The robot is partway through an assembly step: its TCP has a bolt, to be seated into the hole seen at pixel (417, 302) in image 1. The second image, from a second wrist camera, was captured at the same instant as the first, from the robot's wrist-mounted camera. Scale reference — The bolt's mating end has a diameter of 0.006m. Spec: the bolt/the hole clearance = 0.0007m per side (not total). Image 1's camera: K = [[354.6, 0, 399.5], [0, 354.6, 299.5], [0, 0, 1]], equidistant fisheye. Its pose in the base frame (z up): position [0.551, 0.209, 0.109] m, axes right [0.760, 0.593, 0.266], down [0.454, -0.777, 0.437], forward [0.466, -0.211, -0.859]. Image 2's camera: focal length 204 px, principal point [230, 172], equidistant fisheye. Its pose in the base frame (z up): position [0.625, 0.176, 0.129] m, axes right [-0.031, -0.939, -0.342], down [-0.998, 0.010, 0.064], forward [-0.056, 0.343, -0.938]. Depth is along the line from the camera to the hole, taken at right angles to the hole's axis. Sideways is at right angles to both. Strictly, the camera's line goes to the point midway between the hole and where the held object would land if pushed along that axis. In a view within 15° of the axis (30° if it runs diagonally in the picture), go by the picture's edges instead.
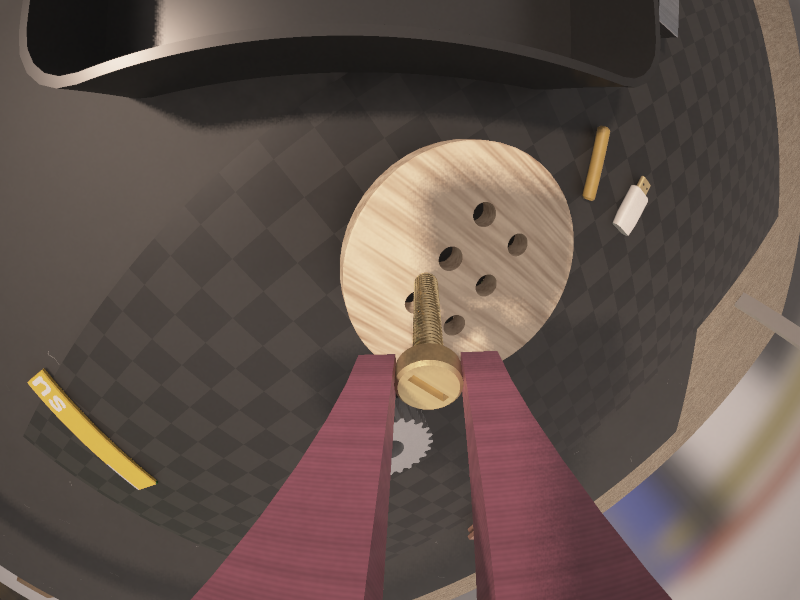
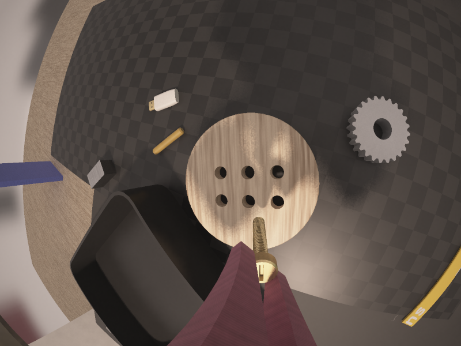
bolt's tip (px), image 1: [425, 282]
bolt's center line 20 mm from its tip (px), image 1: [427, 328]
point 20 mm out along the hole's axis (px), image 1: [442, 339]
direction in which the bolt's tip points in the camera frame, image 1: [0.05, -0.51, 0.86]
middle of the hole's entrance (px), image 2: [277, 202]
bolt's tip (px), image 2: [258, 221]
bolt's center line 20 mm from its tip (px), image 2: [260, 245]
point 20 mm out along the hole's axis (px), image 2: [271, 211]
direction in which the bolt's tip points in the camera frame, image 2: [0.09, -0.27, 0.96]
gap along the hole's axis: 11 mm
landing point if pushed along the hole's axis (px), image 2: [262, 216]
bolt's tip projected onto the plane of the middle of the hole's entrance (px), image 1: [413, 267]

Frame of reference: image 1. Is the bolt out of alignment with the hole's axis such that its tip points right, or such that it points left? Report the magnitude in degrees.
17° right

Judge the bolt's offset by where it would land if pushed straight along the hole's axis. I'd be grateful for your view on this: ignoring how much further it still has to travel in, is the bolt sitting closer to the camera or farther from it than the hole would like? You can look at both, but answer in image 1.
closer

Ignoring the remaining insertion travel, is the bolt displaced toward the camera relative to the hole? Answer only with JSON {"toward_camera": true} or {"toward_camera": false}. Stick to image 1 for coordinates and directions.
{"toward_camera": true}
